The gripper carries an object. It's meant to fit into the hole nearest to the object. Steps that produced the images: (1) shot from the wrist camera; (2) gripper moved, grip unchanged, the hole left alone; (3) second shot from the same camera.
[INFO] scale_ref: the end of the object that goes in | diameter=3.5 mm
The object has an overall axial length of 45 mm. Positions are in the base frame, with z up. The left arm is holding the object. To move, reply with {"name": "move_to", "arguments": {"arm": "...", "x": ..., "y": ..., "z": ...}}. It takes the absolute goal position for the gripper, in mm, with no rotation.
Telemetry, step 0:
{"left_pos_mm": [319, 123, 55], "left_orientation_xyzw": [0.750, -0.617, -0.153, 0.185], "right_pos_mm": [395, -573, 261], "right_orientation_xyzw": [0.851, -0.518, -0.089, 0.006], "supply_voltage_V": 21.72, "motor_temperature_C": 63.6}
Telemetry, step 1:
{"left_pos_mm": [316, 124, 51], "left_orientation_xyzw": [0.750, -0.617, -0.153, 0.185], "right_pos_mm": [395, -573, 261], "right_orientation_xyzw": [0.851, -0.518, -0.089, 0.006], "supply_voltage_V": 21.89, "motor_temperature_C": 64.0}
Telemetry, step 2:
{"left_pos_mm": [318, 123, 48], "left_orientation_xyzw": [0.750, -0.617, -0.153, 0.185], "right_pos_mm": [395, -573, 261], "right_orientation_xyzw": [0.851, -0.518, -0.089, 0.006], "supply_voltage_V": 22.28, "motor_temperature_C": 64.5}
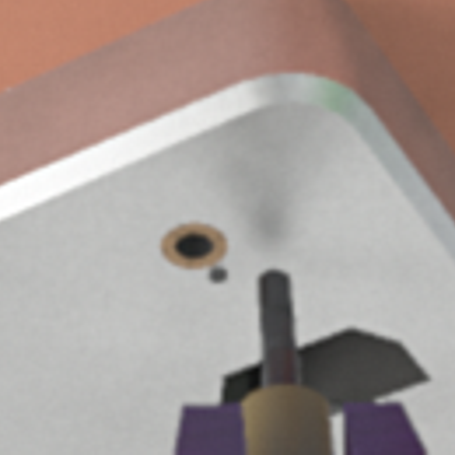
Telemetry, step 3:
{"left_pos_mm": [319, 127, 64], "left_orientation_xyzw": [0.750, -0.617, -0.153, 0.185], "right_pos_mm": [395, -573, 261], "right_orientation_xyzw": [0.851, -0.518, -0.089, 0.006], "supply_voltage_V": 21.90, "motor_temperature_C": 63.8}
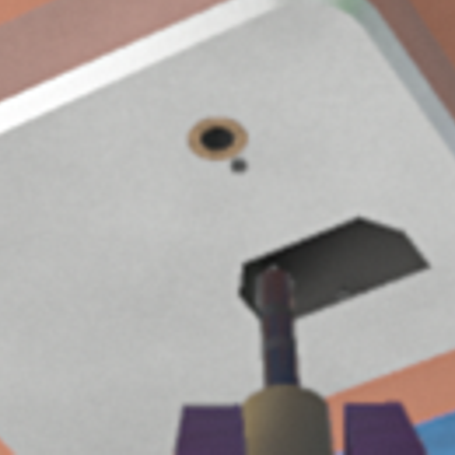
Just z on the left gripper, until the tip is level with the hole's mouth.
{"name": "move_to", "arguments": {"arm": "left", "x": 319, "y": 127, "z": 47}}
